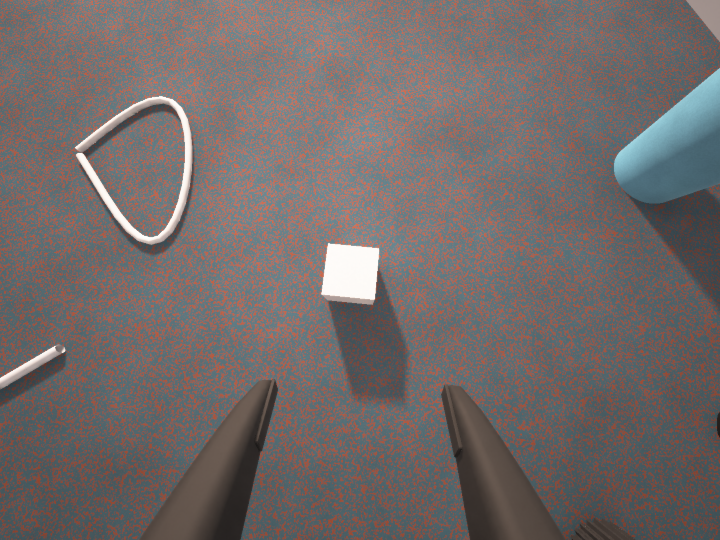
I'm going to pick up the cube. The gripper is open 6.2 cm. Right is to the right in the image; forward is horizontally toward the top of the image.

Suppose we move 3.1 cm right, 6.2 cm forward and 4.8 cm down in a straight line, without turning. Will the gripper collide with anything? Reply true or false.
true
